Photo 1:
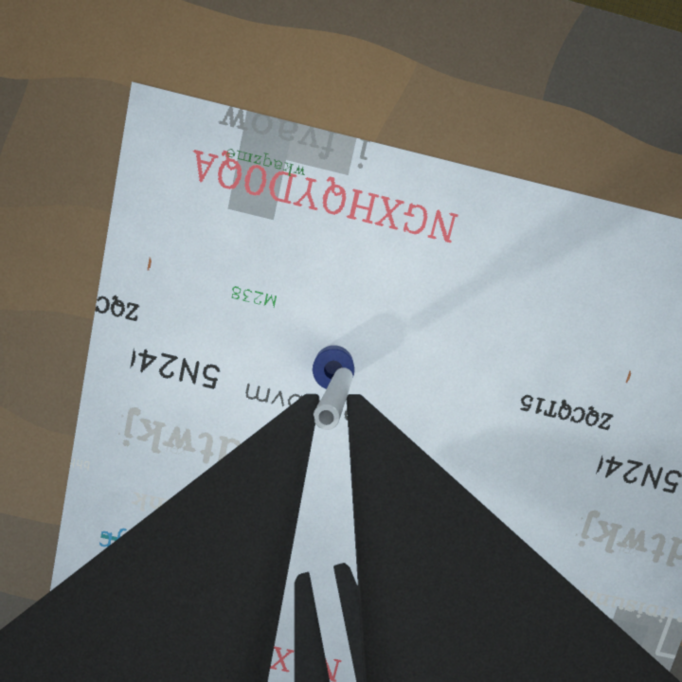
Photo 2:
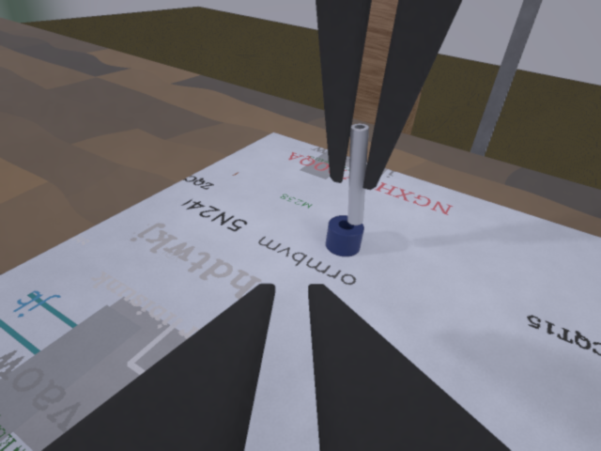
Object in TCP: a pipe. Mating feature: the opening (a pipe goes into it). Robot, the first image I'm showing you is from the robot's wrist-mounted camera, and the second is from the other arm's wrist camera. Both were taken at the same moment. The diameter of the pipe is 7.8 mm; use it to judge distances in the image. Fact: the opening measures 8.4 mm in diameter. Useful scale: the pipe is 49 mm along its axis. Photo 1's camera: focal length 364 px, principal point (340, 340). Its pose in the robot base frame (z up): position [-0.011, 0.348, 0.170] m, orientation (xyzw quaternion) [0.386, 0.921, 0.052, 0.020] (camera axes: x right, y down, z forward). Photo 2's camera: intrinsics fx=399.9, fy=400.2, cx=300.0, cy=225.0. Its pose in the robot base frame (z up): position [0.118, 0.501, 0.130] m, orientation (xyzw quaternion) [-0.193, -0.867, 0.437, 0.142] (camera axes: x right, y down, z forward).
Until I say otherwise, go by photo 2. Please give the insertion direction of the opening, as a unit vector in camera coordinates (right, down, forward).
[-0.08, 0.81, 0.58]

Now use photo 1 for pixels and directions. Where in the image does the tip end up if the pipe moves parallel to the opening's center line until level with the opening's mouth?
(343, 374)

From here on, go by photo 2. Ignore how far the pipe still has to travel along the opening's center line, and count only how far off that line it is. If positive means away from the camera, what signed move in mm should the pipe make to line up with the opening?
+2.4 mm

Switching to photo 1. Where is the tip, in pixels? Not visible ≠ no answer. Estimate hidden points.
(343, 376)

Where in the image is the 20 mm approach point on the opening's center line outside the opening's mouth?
(332, 379)

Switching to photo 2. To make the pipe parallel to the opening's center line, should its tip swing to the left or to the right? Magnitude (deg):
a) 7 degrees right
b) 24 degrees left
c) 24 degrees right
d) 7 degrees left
d

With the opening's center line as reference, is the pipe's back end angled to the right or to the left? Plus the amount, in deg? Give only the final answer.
Left, 7 degrees

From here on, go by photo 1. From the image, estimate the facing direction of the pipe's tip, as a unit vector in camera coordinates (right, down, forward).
[0.11, -0.15, 0.98]

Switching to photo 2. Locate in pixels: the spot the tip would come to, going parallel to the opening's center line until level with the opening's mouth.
(353, 228)

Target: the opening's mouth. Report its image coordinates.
(346, 224)

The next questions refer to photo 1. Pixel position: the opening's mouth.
(333, 370)

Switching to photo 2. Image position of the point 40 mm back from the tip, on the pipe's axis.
(358, 145)

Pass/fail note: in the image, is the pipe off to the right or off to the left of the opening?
Off to the right

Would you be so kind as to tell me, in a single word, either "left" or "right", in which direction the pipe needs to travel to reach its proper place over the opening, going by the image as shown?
left

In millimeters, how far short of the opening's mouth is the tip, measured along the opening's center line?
5.3 mm

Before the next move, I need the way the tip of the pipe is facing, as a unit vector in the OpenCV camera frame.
[0.04, 0.81, 0.58]

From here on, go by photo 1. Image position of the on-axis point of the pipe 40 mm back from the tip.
(330, 407)

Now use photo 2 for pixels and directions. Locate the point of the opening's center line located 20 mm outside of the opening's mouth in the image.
(352, 191)

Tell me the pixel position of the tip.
(355, 220)
